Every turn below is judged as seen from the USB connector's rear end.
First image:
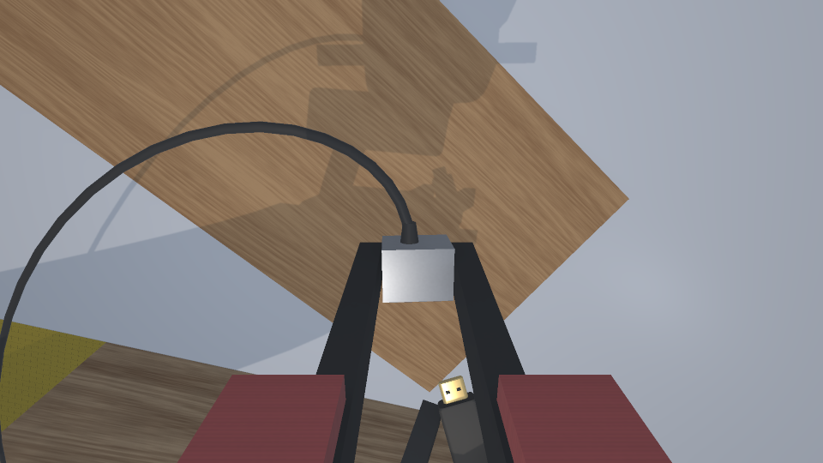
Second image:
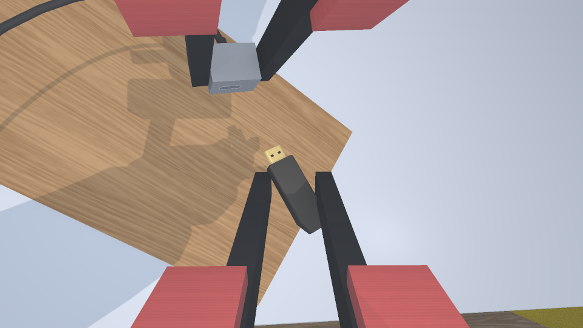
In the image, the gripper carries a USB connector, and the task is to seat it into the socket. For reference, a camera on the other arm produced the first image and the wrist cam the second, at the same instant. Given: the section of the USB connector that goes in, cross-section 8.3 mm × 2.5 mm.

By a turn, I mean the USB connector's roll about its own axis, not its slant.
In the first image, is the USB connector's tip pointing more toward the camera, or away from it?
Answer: toward
